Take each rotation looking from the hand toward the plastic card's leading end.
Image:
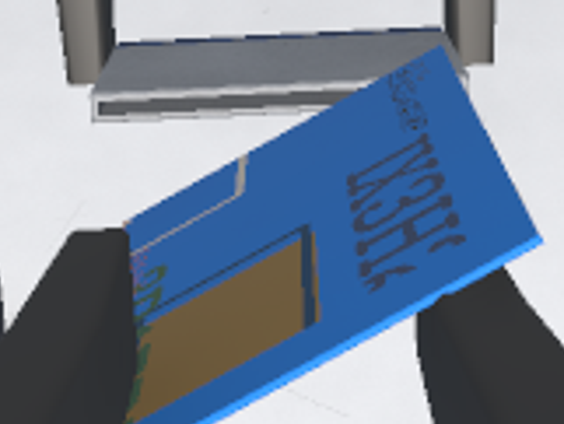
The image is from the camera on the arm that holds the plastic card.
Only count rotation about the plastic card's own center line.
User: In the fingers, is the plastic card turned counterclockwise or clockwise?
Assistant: Counterclockwise
